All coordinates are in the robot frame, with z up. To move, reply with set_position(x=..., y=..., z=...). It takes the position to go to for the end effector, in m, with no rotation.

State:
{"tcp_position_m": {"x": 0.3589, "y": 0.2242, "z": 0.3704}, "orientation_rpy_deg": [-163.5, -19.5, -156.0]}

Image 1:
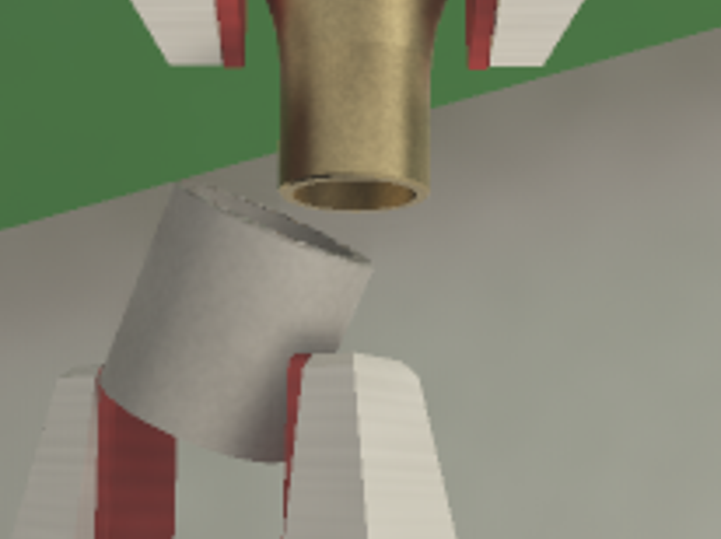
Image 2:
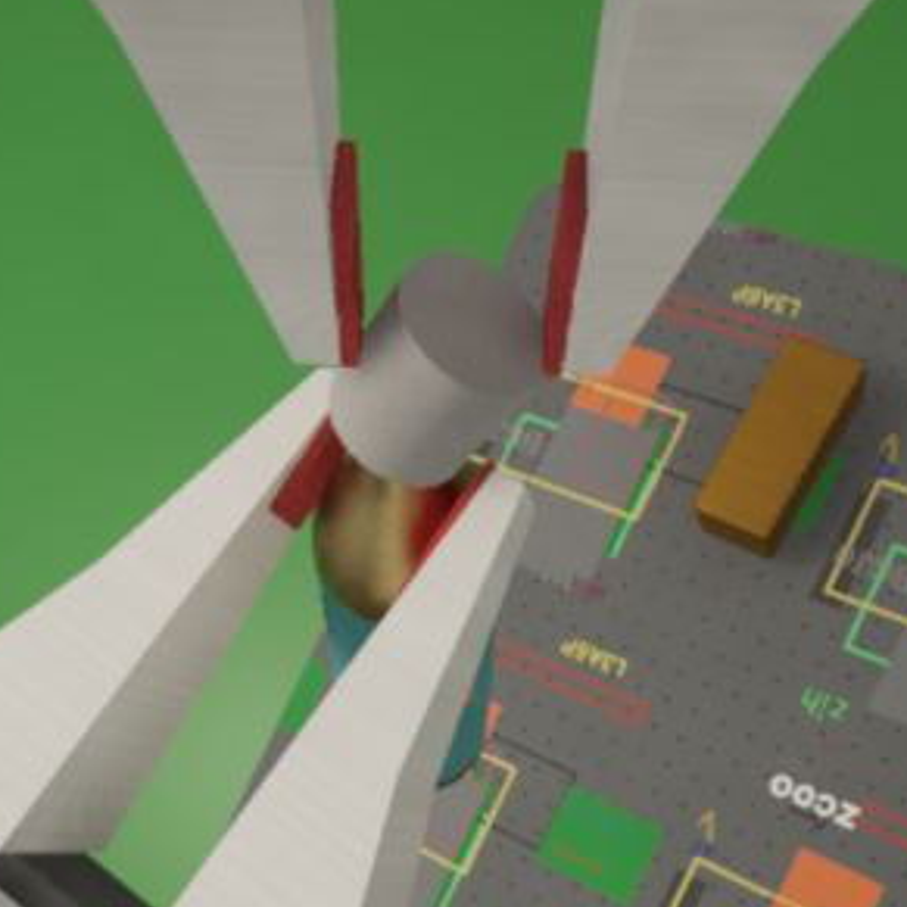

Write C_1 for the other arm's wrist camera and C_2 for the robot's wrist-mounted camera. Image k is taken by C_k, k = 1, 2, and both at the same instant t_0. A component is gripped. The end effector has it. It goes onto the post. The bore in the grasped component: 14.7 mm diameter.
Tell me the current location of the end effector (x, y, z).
{"x": 0.3589, "y": 0.2242, "z": 0.3704}
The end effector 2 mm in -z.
set_position(x=0.3589, y=0.2242, z=0.3684)
